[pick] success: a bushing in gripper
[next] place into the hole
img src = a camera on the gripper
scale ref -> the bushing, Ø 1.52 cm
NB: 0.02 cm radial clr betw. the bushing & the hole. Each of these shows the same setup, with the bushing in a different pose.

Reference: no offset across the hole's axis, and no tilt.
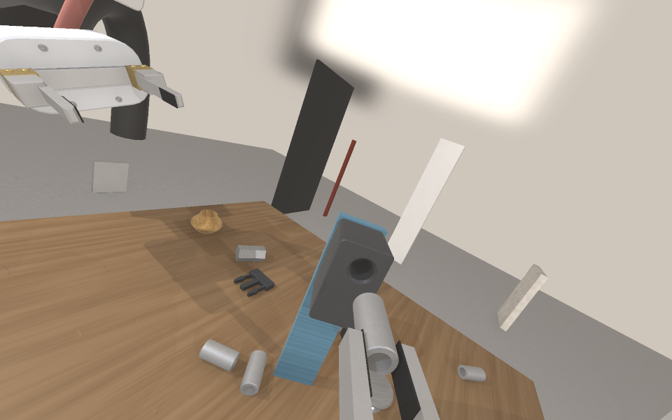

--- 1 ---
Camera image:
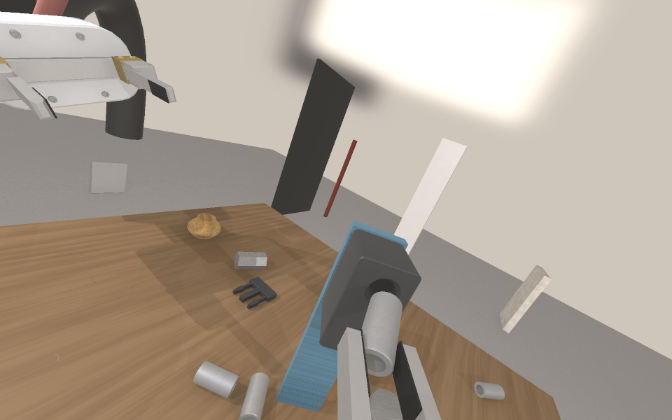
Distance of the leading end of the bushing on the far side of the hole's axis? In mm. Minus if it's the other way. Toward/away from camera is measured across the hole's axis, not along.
-0.1

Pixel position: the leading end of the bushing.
[386, 304]

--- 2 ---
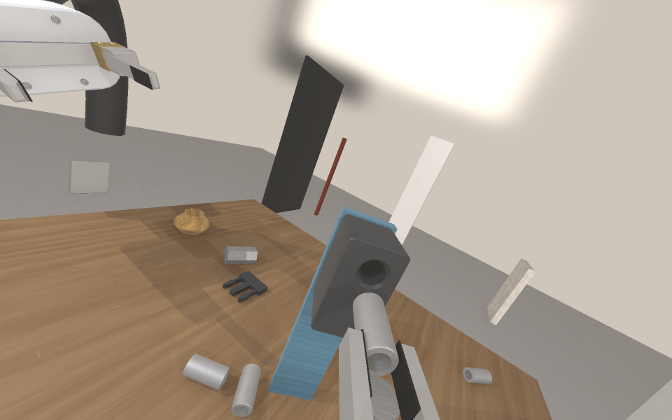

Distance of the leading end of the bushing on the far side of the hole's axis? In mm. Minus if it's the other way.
8.5

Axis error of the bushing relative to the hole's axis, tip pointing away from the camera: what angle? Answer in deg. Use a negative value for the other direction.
1

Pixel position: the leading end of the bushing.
[368, 305]

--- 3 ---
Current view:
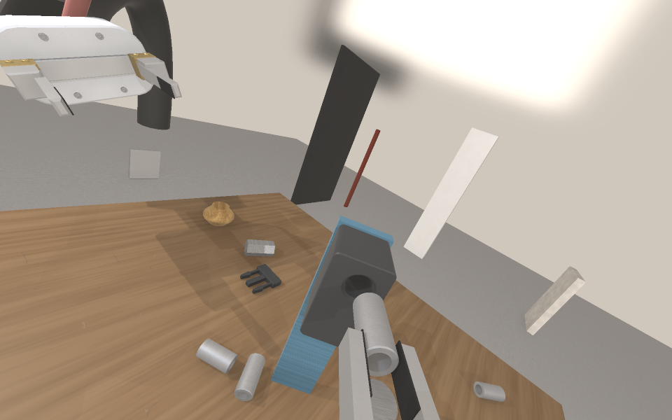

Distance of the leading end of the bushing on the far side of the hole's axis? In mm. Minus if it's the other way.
2.1

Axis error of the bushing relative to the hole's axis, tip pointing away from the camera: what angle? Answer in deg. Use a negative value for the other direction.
2

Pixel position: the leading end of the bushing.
[368, 305]

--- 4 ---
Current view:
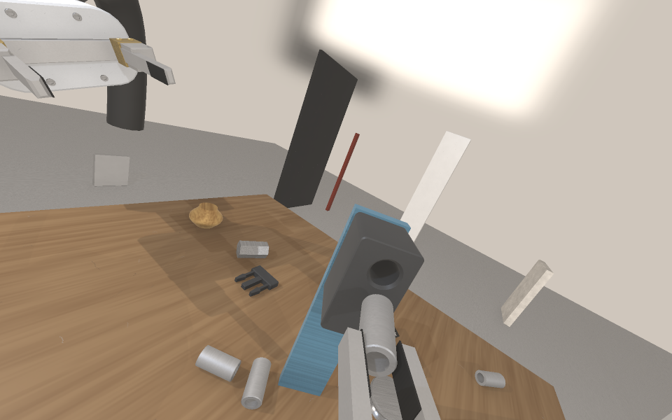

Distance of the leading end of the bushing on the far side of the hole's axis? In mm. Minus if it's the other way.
10.9

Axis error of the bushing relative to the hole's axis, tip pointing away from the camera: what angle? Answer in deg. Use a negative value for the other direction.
6

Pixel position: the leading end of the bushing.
[377, 307]

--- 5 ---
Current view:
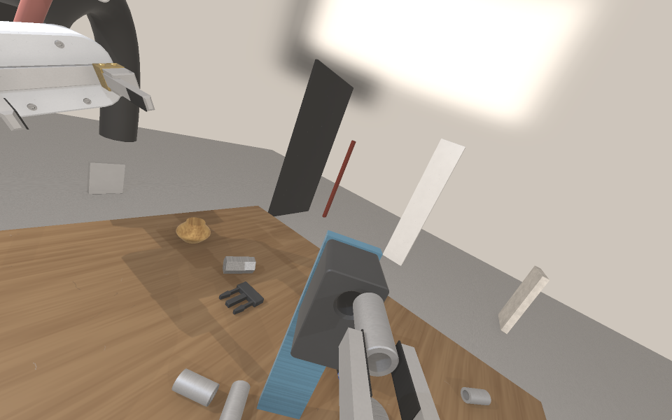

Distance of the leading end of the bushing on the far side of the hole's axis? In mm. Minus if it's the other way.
-2.9

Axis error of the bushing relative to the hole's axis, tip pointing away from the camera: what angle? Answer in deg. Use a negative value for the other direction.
0

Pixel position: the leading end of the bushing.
[368, 305]
